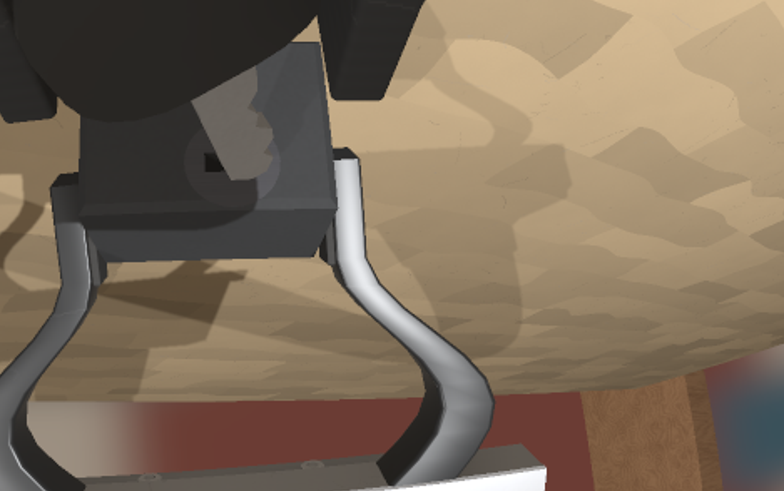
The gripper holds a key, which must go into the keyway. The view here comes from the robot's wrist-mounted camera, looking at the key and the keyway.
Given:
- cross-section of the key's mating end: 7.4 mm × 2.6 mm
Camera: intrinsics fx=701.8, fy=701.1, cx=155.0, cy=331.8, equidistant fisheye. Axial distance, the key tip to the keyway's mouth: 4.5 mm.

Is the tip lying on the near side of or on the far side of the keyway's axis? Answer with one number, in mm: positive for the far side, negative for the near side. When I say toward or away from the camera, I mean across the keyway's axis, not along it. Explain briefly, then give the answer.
Tip at (254, 167), keyway at (232, 161)
Gap along the axis ≈ 4.5 mm
Pushed straight in, it lands at (253, 179)
Its miss has a component of 15.8 px to the near side
Scale that way ≈ 6.65 px/mm
Offset = 15.8 / 6.65 = 2.4 mm
=> -2.4

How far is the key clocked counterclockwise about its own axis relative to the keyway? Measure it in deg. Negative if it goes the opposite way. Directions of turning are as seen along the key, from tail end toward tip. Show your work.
Across its tip, its midline runs from (247, 171) to (262, 163)
Matched to the keyway, that would run from (246, 167) to (263, 166)
So it's rolled about 26° counterclockwise
=> 26

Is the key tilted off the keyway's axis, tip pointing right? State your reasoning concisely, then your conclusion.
Tip at (254, 167)
30 mm back along its center line: (208, 45)
If it were straight, that would be at (270, 43)
The difference has a component of 61.7 px left
At about 10.87 px/mm, that's 61.7 / 10.87 = 5.7 mm
Its tail end leans asin(5.7 / 30) = 11° that way, so its tip points right
=> yes

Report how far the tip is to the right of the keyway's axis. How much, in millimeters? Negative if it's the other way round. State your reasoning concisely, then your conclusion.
Tip at (254, 167), keyway at (232, 161)
Gap along the axis ≈ 4.5 mm
Pushed straight in, it lands at (253, 179)
Its miss has a component of 22.5 px right
Scale that way ≈ 7.26 px/mm
Offset = 22.5 / 7.26 = 3.1 mm
=> 3.1

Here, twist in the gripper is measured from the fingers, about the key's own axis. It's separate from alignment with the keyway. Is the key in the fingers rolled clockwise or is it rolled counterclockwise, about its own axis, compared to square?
counterclockwise
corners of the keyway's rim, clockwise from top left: (204, 153), (259, 151), (260, 170), (204, 172)
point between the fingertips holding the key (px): (189, 52)
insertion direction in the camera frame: [0.08, 0.16, 0.98]
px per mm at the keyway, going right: 7.2
